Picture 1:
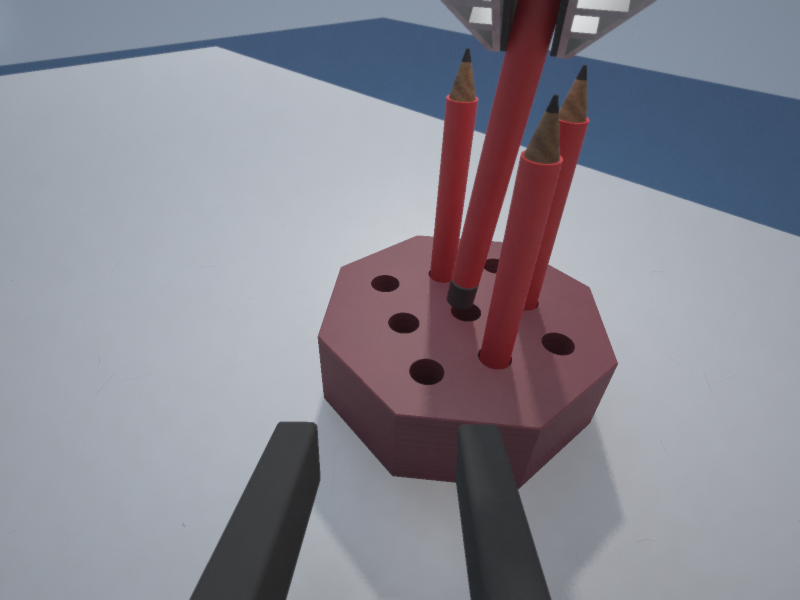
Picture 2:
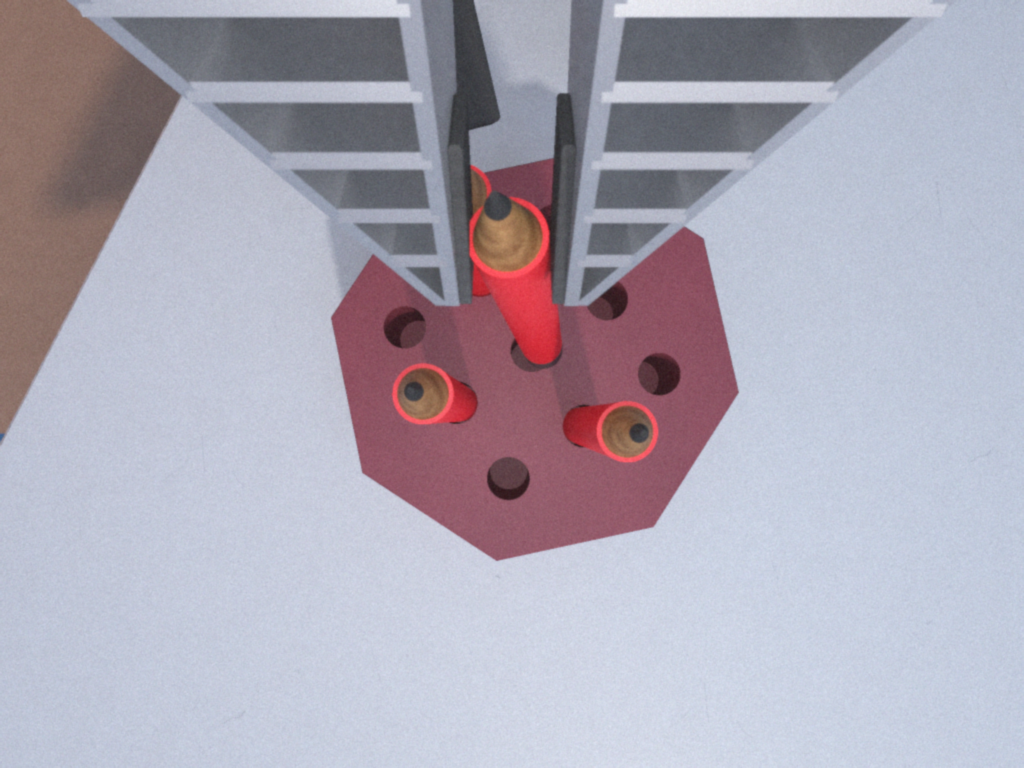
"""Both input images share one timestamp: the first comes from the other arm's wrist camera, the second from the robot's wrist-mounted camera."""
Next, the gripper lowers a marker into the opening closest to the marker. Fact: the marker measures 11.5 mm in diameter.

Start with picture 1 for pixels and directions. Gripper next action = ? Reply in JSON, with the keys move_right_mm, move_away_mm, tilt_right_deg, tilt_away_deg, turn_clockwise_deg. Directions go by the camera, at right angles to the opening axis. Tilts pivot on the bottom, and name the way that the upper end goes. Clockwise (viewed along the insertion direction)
{"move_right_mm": 3.3, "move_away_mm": -0.6, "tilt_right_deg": -5, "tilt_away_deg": 3, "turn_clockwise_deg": 0}
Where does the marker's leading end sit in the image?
[459, 301]
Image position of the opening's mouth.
[465, 311]
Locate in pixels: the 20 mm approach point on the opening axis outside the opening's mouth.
[472, 273]
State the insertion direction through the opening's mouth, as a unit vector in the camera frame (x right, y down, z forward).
[-0.04, 0.78, 0.63]
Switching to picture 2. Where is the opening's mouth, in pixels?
[531, 350]
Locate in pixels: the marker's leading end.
[543, 350]
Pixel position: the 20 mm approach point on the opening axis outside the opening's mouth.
[533, 343]
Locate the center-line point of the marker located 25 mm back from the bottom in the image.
[539, 336]
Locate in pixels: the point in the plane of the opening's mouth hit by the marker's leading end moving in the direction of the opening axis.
[542, 351]
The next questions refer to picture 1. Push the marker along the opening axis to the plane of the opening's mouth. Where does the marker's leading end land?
[458, 309]
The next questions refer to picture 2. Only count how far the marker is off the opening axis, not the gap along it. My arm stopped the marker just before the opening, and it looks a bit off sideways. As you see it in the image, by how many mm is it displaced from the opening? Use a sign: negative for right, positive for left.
-3.3 mm
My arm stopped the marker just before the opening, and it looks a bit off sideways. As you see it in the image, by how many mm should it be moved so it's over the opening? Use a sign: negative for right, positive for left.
+3.3 mm
